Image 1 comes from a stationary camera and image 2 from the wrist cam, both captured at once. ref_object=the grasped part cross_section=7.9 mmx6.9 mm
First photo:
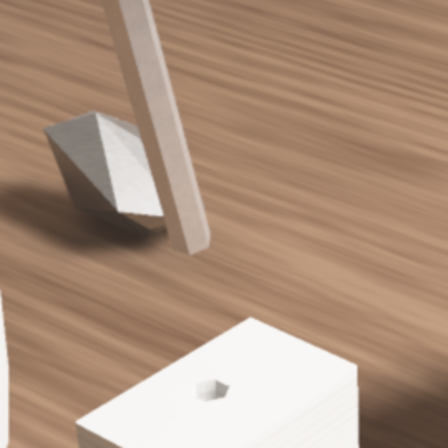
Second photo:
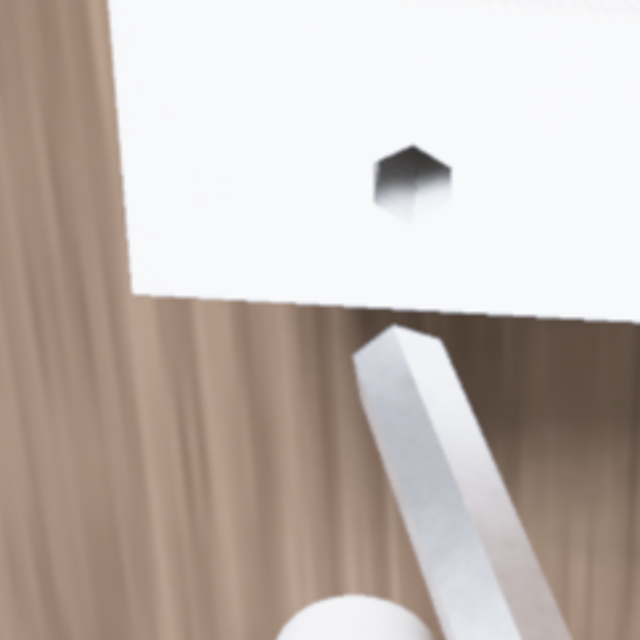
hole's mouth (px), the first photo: (210, 390)
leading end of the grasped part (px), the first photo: (191, 242)
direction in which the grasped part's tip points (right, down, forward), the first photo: [0.08, 0.70, 0.71]
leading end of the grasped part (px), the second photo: (400, 370)
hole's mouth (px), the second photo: (412, 185)
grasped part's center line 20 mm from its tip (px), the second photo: (450, 495)
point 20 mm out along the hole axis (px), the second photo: (404, 276)
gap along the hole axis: 34.0 mm
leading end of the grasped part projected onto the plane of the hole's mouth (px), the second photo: (415, 202)
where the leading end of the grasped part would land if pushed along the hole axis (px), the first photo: (203, 388)

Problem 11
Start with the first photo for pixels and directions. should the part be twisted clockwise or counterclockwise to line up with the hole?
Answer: clockwise

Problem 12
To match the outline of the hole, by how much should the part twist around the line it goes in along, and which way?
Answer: Clockwise, 8°.

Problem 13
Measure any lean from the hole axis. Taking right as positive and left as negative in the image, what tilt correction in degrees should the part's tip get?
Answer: -8°

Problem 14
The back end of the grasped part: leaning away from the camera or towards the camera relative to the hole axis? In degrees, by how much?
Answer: 9° towards

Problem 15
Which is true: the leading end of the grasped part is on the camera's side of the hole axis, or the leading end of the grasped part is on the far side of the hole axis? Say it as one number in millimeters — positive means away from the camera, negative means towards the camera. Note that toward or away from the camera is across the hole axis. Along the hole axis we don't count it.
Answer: +1.0

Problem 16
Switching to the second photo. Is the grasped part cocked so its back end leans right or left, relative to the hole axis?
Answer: right

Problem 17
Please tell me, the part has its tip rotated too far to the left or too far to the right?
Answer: Too far to the left.
